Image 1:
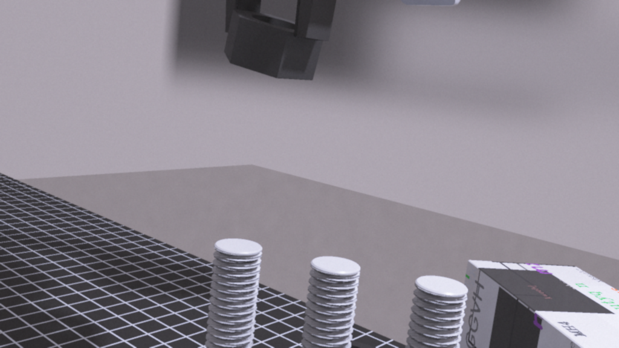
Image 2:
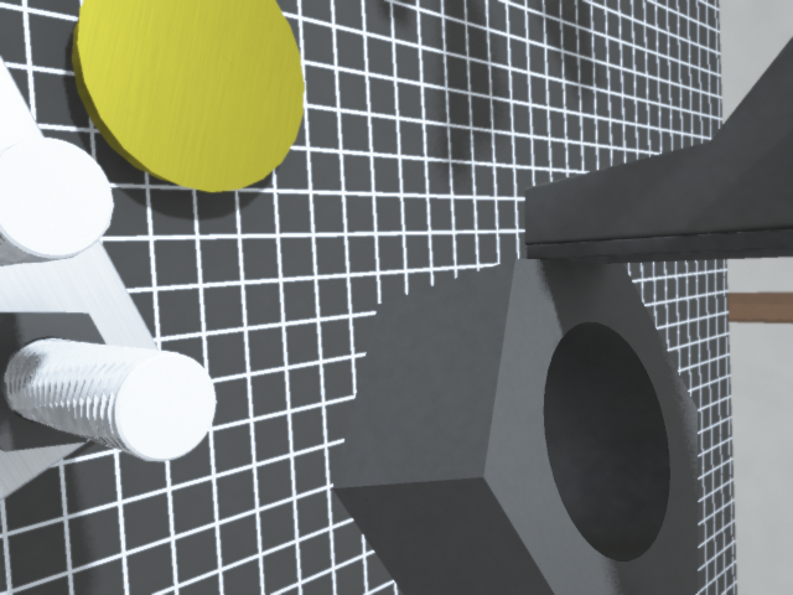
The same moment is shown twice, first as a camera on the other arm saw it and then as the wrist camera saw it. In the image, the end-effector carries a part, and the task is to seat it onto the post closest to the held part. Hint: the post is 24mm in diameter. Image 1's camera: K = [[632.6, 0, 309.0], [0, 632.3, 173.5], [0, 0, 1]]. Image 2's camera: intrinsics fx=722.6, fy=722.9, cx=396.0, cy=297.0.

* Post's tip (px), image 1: (238, 245)
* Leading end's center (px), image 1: (267, 66)
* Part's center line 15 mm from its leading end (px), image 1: (275, 34)
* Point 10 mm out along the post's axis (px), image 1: (240, 225)
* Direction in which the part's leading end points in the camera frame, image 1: [-0.25, 0.91, 0.33]
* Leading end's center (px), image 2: (466, 452)
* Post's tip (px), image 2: (169, 407)
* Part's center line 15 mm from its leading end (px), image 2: (569, 441)
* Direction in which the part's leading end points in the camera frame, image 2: [-0.69, 0.23, 0.68]
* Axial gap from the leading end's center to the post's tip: 86 mm
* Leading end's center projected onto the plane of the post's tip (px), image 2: (151, 389)
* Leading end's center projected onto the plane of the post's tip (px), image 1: (250, 246)

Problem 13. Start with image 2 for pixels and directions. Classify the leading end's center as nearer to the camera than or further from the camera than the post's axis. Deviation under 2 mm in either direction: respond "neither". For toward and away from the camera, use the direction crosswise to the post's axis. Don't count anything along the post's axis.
Nearer

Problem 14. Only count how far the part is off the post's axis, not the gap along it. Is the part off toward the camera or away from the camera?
toward the camera

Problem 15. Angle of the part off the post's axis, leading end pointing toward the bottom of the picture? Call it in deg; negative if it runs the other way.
12.9

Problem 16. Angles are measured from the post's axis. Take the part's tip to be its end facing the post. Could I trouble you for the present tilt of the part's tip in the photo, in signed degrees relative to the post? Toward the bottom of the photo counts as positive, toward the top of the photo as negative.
+12.9°
